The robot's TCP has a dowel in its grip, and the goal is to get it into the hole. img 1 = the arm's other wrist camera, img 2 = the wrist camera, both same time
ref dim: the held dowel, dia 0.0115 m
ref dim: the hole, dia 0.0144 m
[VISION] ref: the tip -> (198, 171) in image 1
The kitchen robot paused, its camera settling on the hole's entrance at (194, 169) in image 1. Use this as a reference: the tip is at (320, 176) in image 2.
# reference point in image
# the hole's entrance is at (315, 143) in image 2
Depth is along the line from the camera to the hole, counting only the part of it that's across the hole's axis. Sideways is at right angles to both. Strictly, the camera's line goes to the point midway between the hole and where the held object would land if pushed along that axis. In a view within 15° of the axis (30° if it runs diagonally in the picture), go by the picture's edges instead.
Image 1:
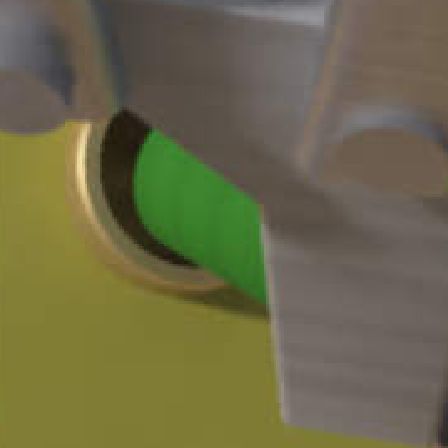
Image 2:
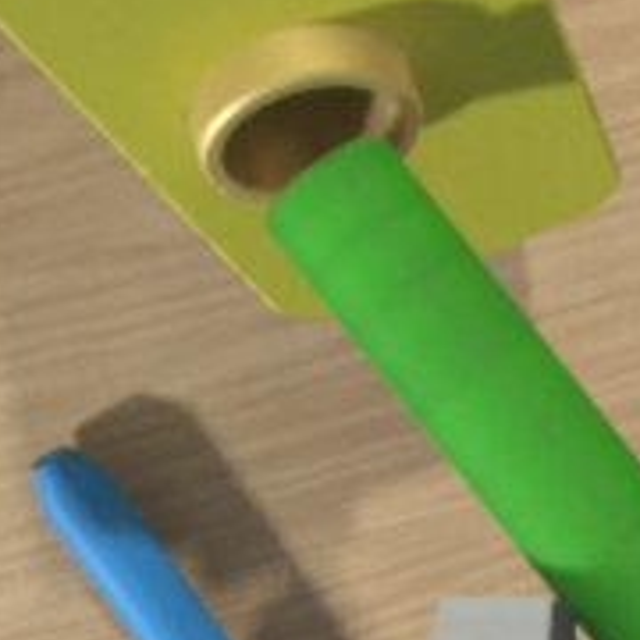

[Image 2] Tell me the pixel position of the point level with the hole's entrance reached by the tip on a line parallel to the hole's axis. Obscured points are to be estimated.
(312, 149)
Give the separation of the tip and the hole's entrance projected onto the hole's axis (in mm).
2.6
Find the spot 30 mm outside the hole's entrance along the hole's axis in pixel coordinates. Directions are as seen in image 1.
(340, 86)
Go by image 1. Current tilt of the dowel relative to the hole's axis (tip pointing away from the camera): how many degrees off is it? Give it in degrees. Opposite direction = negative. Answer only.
-2
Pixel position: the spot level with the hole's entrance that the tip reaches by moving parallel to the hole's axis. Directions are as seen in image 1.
(188, 177)
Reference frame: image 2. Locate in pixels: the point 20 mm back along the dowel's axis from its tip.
(480, 379)
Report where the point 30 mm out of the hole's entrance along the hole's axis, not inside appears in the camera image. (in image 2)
(419, 487)
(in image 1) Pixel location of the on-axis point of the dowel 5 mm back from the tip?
(235, 191)
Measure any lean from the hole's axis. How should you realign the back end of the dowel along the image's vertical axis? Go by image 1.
Tilt it up
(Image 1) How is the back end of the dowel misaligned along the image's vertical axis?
Tilted down
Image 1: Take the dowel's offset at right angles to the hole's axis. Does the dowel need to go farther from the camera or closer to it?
Farther from the camera, by 0.7 mm.
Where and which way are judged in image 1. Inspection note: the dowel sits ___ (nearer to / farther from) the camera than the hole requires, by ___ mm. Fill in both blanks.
Nearer to, 0.7 mm
